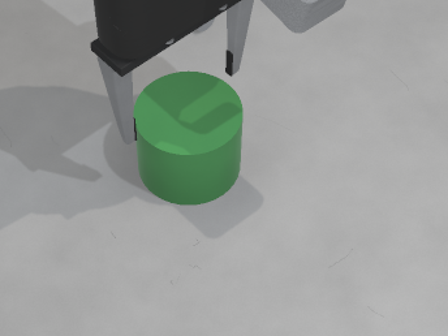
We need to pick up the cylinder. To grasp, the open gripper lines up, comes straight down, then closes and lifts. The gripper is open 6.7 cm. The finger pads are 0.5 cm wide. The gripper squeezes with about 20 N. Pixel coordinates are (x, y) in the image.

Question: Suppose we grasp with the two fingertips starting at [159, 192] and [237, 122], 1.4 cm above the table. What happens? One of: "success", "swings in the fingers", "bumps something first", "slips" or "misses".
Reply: success
